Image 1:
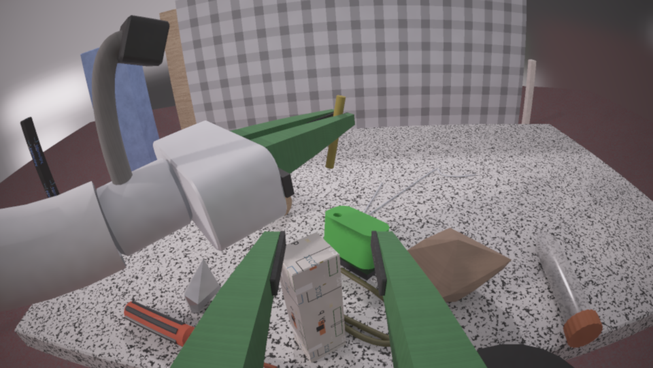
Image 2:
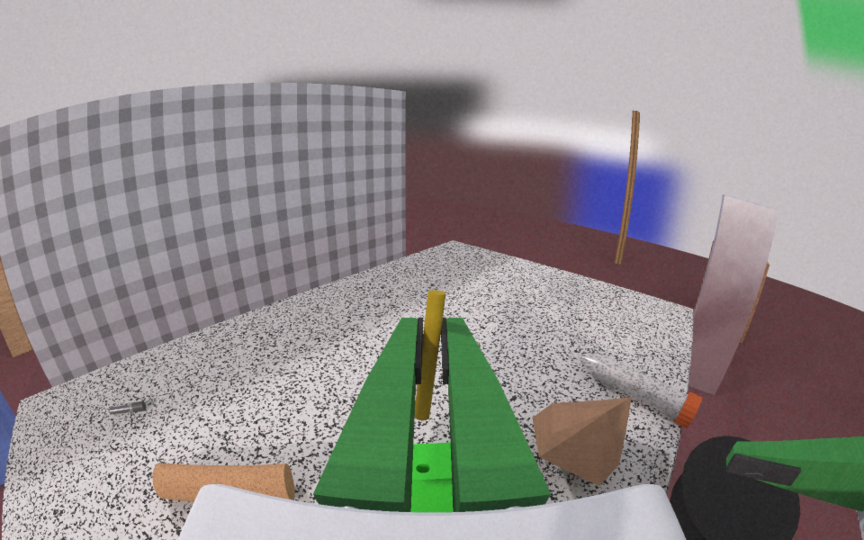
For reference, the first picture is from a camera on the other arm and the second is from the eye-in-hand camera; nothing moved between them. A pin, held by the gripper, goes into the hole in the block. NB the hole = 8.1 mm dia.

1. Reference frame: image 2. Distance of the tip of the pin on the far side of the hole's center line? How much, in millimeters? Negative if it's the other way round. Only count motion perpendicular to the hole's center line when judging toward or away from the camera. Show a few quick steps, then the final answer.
Image 2: tip at [421, 416], hole at [423, 468]
Image 1: tip at [329, 167], hole at [337, 214]
Let g be the gap along the axis, d the offset away from image 2's camera, and s the offset to the right in image 2
s ≈ -0.2 mm
In image 2 it looks 25.8 mm out along the axis: 0.71 g + 0.71 d = 25.8
In image 1 it looks -9.7 mm across the axis (right is positive): 0.7 d + 0.72 s = -9.7
Solving: g = 50.0 mm, d = -13.7 mm
Final answer: -13.7
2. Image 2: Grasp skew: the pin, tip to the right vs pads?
No
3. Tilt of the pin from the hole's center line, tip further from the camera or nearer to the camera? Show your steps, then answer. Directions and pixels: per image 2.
Tip at [421, 416]
50 mm back along its center line: [433, 320]
If it were straight, that would be at [420, 320]
The difference has a component of 1.1 px further from the camera
At about 0.8 px/mm, that's 1.1 / 0.8 = 1.4 mm
Its back end leans asin(1.4 / 50) = 2° that way, so its tip points nearer to the camera
Final answer: Nearer
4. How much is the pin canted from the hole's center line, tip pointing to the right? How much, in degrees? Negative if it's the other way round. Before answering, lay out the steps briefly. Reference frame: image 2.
Tip at [421, 416]
50 mm back along its center line: [433, 320]
If it were straight, that would be at [420, 320]
The difference has a component of 13.4 px to the right
At about 2.34 px/mm, that's 13.4 / 2.34 = 5.7 mm
Its back end leans asin(5.7 / 50) = 7° that way, so its tip points to the left
Final answer: -7
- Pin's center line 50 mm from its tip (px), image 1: [338, 111]
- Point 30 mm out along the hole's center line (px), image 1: [339, 185]
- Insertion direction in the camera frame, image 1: [-0.05, 0.93, 0.37]
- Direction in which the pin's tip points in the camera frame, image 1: [-0.15, 0.89, 0.43]
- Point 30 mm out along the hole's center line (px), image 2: [422, 430]
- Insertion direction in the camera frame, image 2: [0.00, 0.98, 0.20]
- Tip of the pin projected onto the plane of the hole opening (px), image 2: [423, 484]
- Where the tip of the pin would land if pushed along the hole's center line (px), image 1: [326, 218]
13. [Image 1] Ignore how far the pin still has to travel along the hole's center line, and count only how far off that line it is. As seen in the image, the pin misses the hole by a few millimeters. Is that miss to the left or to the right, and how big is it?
To the left, 9.9 mm
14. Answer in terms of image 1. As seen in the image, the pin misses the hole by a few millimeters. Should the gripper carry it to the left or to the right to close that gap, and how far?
To the right, 9.9 mm
